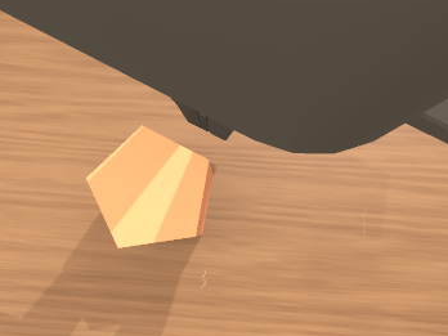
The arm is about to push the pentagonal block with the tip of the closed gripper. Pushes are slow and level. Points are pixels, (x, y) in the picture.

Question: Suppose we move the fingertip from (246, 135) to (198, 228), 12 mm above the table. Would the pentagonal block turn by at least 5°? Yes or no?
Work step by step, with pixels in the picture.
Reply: In the picture, it goes mostly down.
The center of mass is at (159, 193). Projected to the push's height, it's at (163, 195).
The push's line passes right of the center of mass.
Pushing down, right of the center of mass, turns it clockwise.
Answer: Yes
